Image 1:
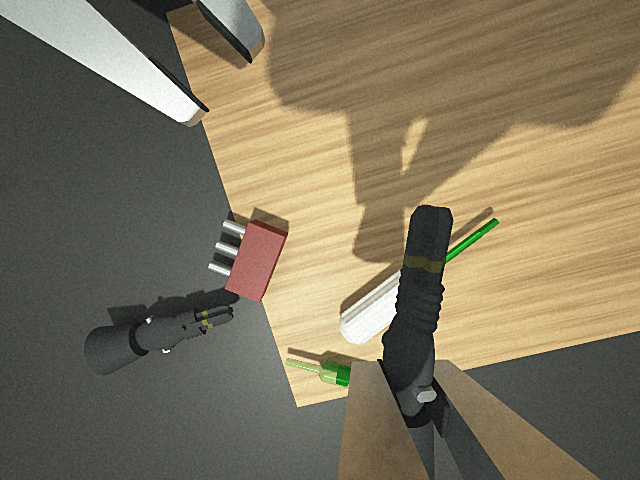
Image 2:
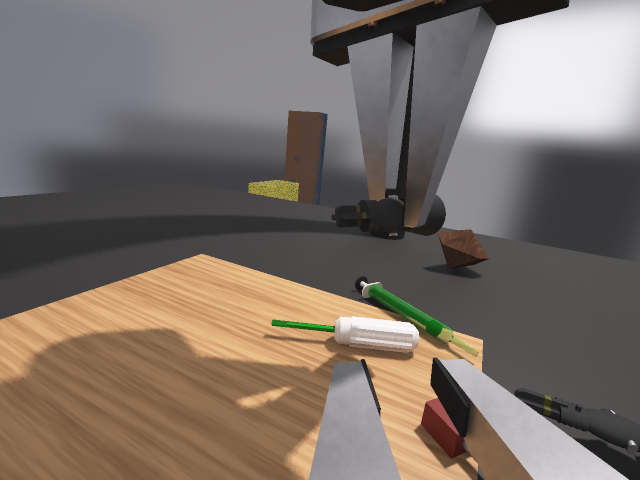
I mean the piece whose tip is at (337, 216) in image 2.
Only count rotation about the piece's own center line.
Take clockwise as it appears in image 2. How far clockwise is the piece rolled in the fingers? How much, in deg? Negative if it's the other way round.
-11
